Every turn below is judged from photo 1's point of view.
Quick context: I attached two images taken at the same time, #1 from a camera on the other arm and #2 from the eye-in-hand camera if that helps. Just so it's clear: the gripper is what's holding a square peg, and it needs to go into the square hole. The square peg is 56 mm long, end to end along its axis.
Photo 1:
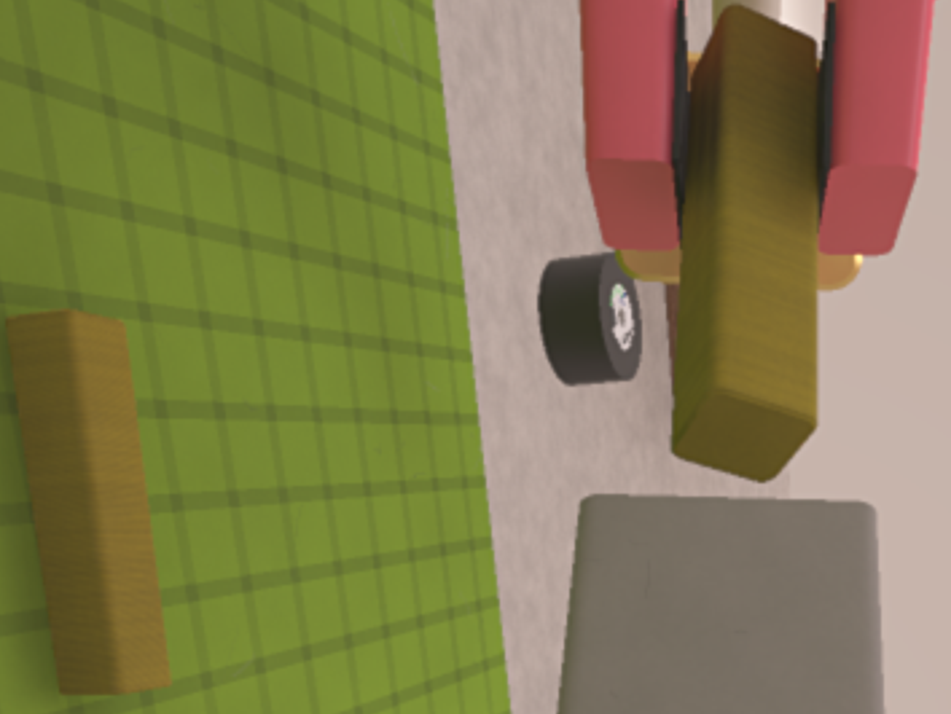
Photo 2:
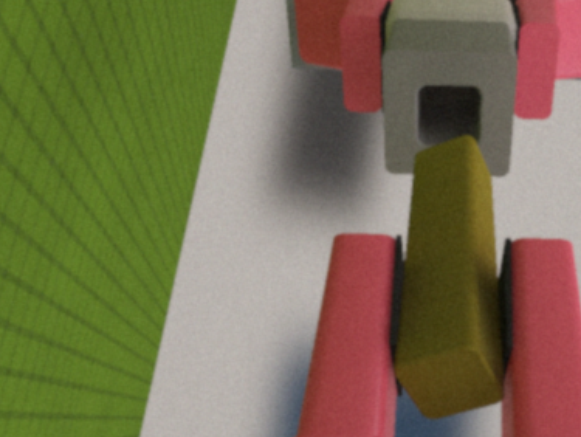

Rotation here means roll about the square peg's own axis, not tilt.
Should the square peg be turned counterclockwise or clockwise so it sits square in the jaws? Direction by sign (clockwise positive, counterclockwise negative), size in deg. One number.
-24
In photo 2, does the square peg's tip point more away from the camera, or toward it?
away
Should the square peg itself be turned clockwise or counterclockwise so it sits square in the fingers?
counterclockwise
